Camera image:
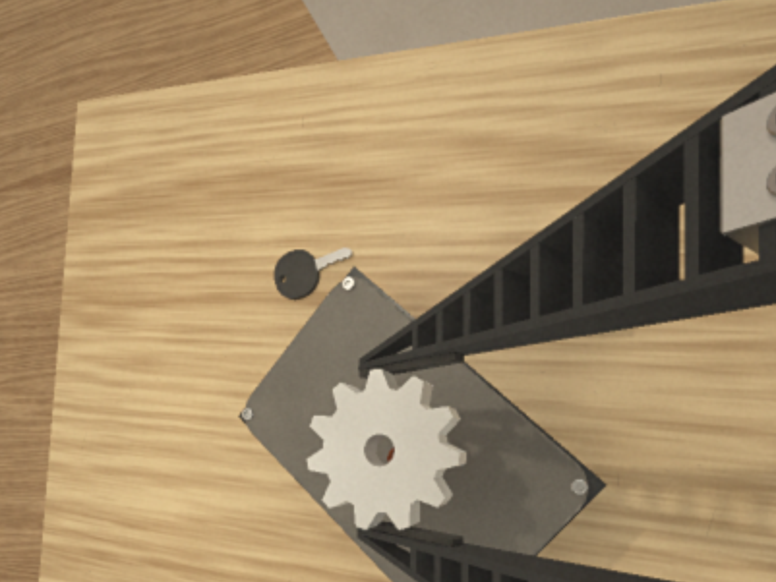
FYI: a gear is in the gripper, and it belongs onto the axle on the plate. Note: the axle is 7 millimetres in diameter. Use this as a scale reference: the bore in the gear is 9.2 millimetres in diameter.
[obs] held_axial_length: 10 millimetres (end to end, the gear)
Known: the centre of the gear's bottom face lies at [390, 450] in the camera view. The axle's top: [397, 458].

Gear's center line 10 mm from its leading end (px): [379, 450]
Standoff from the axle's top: 0.8 mm
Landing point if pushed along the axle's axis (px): [391, 450]

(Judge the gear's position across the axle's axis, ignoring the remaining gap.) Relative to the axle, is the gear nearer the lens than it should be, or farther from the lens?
Farther

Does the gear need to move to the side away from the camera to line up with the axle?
No

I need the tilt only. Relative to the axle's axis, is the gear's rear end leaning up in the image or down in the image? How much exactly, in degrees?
0 degrees
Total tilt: 0 degrees
